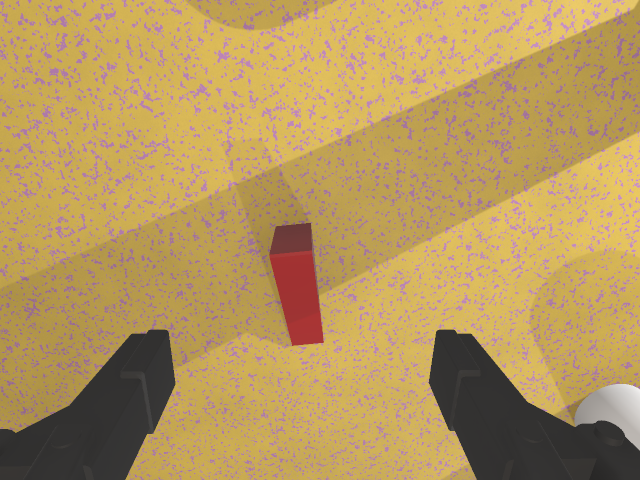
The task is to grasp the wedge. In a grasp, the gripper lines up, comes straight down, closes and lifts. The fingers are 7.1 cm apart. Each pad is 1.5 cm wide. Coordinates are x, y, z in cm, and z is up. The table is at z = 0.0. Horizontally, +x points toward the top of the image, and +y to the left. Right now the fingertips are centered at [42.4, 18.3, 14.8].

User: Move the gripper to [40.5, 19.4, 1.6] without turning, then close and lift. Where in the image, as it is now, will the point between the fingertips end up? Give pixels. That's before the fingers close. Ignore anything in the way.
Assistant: [287, 247]

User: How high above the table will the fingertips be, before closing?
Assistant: 1.6 cm

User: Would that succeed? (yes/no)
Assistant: yes
